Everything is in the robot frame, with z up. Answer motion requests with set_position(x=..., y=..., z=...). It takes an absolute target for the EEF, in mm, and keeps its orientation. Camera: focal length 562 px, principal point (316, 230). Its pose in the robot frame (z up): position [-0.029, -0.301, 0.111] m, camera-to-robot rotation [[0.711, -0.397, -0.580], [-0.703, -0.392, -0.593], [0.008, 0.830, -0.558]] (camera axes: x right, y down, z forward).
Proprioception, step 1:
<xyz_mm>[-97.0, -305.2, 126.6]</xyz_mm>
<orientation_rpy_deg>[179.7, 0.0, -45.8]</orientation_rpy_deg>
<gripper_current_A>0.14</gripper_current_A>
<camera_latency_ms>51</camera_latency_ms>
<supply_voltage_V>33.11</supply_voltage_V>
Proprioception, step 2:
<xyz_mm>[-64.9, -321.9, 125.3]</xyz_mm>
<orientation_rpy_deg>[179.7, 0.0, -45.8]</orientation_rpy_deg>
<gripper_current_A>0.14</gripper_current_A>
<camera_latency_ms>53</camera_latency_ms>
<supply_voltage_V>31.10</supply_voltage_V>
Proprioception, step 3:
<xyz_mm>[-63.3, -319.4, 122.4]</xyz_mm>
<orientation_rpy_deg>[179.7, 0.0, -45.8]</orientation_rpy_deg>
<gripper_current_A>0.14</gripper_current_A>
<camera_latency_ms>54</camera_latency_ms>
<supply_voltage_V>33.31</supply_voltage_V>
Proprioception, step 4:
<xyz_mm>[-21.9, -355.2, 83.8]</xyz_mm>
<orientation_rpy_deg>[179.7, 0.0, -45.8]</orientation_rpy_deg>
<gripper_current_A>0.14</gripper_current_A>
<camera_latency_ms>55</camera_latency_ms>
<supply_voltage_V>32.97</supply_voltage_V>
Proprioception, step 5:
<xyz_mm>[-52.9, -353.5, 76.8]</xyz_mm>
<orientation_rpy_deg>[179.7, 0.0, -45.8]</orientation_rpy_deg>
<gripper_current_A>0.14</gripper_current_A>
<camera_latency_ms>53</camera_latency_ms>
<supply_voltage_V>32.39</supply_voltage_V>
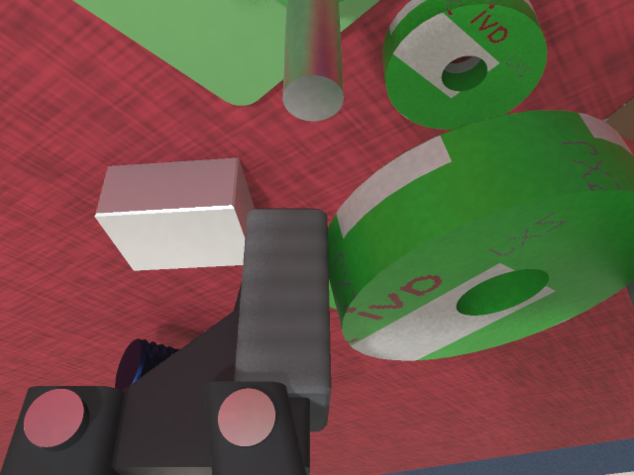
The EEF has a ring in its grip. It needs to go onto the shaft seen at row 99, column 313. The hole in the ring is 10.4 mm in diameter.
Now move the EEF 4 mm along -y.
set_position(x=-52.9, y=-357.5, z=76.8)

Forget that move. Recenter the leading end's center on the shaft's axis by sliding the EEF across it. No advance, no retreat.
set_position(x=-61.5, y=-335.7, z=76.8)
